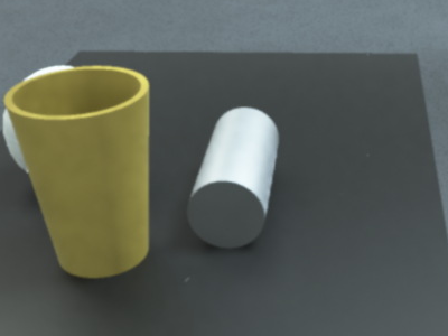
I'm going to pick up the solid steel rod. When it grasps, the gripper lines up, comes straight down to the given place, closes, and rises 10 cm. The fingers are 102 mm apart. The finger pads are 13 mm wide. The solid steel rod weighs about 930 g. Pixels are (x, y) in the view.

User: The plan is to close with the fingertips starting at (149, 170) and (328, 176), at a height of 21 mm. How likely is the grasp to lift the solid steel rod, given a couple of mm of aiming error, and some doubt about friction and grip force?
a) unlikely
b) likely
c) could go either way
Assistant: c
